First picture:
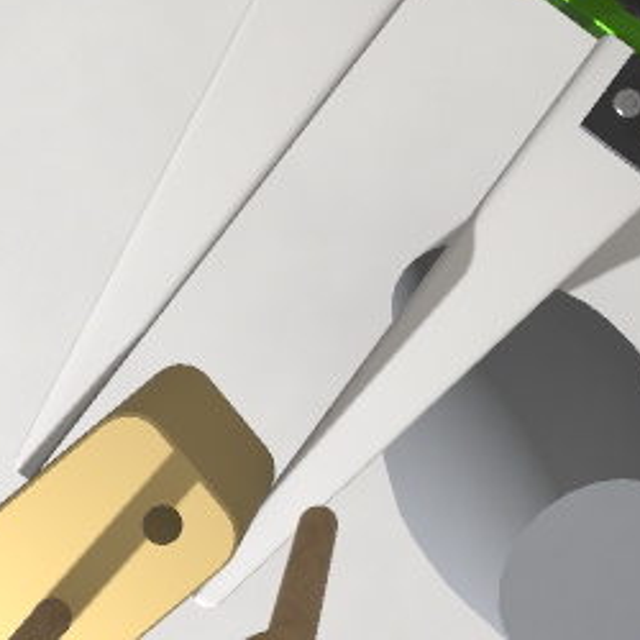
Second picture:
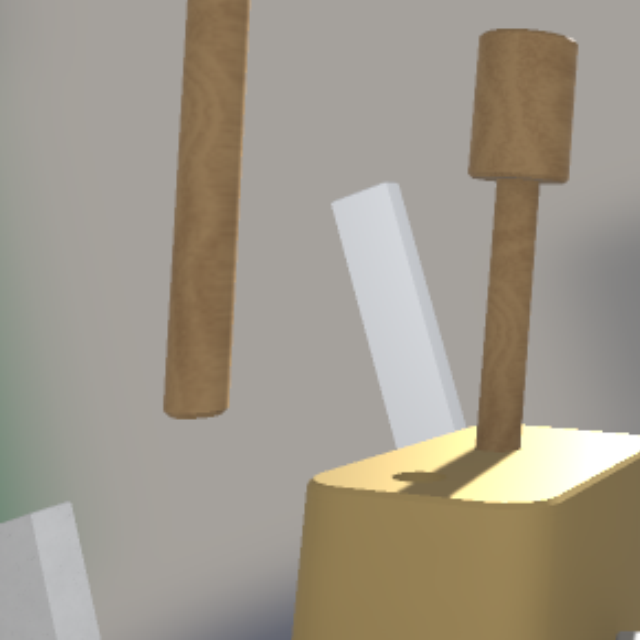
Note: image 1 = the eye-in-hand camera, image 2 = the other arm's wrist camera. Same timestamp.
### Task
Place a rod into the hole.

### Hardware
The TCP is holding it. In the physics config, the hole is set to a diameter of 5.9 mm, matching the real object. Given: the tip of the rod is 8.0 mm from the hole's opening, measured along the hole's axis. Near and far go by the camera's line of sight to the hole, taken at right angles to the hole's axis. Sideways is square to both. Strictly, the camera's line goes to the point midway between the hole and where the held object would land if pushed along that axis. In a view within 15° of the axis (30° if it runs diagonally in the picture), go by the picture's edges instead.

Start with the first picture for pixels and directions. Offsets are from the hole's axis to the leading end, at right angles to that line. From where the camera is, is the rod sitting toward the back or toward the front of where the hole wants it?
front
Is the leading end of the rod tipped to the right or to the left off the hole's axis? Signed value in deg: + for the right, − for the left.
-3
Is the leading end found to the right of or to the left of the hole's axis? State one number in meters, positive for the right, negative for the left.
+0.0196
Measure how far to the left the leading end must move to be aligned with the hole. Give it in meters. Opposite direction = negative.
+0.0196
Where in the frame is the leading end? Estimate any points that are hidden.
[318, 524]
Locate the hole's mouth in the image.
[162, 525]
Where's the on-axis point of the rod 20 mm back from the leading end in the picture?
[304, 580]
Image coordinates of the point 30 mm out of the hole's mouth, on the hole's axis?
[98, 611]
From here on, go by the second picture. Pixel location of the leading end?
[196, 415]
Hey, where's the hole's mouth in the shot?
[419, 476]
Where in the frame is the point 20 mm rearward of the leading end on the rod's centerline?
[207, 204]
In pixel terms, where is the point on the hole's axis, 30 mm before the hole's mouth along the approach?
[443, 203]
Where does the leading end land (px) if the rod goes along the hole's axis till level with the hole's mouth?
[186, 502]
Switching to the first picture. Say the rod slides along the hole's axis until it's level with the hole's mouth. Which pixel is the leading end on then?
[326, 504]
